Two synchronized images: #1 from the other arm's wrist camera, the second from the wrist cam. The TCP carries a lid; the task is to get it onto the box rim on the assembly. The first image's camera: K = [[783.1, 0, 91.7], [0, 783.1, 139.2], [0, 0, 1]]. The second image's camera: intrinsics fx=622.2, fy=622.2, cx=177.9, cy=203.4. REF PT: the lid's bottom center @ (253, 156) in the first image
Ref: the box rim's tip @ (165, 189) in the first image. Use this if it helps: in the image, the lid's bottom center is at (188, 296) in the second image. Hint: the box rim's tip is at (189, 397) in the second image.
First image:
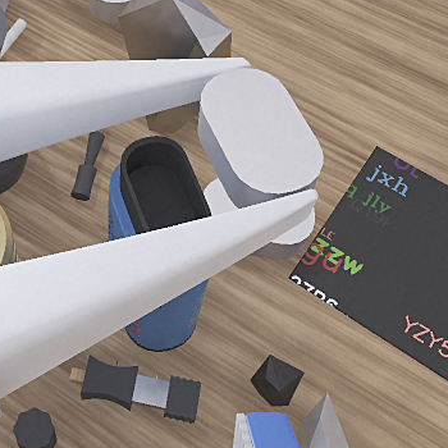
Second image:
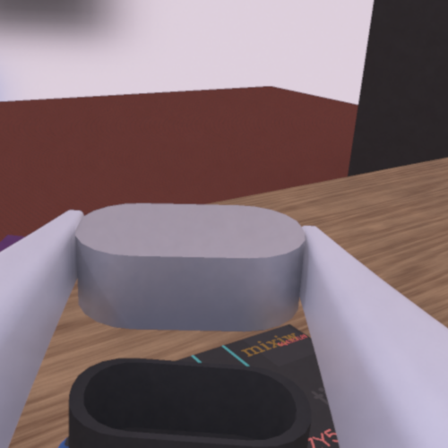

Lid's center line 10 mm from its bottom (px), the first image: (257, 139)
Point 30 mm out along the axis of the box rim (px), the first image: (172, 142)
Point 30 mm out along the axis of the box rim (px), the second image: (200, 247)
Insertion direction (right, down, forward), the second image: [-0.05, 0.94, 0.33]
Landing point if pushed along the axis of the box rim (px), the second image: (187, 311)
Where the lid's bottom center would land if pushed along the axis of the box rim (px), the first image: (251, 162)
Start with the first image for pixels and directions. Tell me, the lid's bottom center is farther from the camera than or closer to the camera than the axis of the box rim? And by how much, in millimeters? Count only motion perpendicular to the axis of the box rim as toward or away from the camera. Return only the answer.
19 mm farther
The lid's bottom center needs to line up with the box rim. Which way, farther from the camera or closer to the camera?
Closer
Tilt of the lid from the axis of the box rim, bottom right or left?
Right
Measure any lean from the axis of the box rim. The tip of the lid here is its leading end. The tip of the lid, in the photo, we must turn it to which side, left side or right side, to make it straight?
left
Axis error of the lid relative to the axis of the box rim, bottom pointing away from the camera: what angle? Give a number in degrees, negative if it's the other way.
-1
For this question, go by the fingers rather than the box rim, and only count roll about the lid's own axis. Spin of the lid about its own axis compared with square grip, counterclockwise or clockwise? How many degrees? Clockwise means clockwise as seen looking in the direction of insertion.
2° counterclockwise
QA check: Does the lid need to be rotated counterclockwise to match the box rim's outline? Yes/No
No
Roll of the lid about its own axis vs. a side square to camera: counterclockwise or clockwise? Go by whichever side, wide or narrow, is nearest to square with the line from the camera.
Counterclockwise
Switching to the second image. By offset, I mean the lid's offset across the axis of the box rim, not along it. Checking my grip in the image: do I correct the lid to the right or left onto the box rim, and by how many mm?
Right, 2 mm
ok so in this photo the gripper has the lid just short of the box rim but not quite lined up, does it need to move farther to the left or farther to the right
farther to the right
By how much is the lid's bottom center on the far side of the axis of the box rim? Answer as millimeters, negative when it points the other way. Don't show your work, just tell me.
32
